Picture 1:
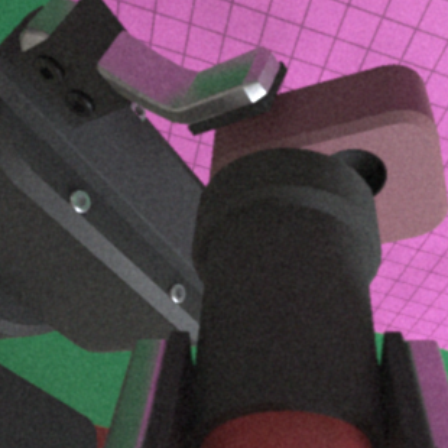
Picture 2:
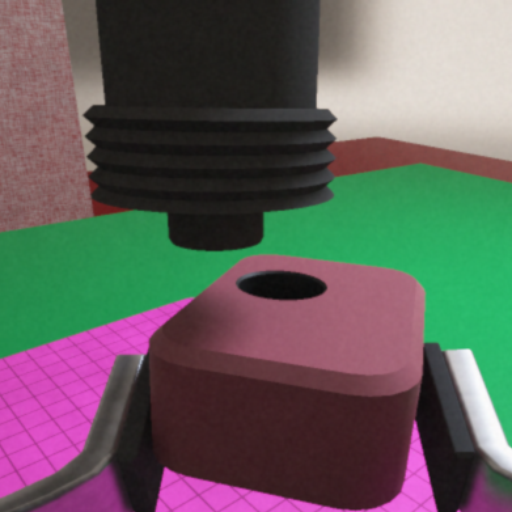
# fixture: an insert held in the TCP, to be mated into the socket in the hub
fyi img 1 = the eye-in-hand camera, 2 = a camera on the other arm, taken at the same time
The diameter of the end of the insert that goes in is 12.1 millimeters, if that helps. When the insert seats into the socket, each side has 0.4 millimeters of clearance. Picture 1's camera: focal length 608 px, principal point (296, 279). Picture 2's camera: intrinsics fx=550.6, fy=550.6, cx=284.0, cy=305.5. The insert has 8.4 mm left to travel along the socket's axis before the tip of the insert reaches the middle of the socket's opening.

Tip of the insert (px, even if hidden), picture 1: (287, 197)
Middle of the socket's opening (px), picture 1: (350, 178)
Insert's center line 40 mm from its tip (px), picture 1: (286, 401)
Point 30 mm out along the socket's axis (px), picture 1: (365, 307)
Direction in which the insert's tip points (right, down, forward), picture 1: [-0.01, -0.74, 0.67]
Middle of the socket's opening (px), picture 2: (281, 284)
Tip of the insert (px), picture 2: (216, 239)
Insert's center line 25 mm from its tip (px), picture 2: (210, 22)
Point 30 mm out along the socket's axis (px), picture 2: (293, 63)
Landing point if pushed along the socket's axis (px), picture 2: (216, 301)
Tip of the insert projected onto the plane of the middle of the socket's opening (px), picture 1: (286, 165)

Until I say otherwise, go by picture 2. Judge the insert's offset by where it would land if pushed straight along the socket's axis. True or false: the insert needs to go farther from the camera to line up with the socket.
True

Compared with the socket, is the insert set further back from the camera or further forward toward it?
Further forward

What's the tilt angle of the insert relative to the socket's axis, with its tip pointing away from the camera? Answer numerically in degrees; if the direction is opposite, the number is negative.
-1

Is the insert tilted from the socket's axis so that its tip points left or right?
Right
